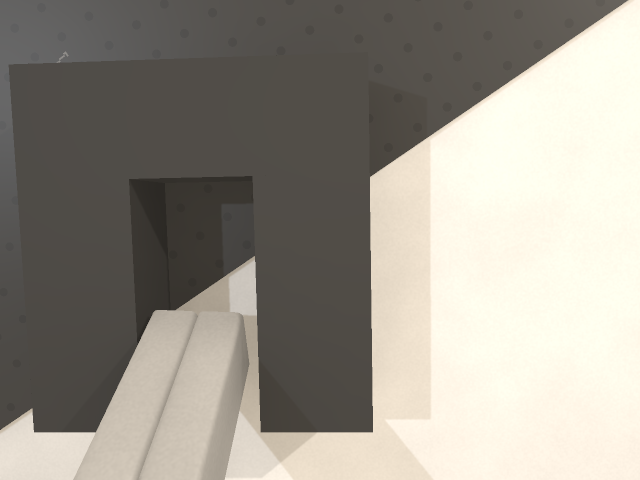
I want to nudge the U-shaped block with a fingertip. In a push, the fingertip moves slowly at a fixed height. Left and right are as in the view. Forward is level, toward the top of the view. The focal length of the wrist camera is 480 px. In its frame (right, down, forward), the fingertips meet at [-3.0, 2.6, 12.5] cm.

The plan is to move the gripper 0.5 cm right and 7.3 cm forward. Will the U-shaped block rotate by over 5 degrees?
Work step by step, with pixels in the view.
The push goes from [203, 338] to [219, 51].
In the view, it goes mostly up.
The center of mass is at [206, 229].
The push's line passes through the center of mass.
Pushing up, through the center of mass, slides it with almost no turn.
Answer: No.

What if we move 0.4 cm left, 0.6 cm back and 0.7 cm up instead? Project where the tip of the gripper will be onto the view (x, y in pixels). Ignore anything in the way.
[181, 370]

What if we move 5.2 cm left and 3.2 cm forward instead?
[4, 215]
